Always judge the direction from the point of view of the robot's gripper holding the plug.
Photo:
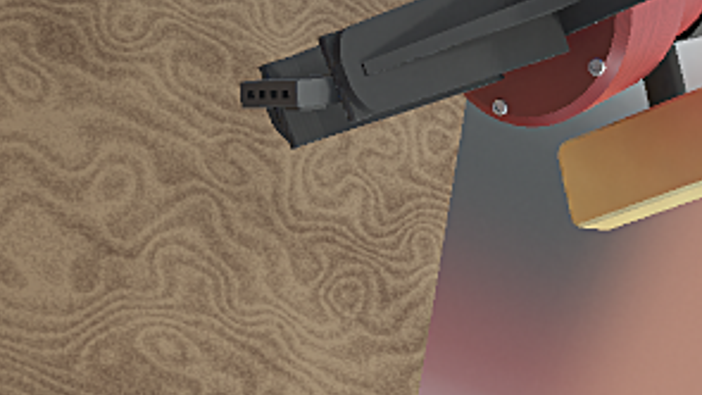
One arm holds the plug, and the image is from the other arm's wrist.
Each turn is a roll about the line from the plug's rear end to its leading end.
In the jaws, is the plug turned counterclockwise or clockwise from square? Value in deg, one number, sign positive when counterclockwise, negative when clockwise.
19
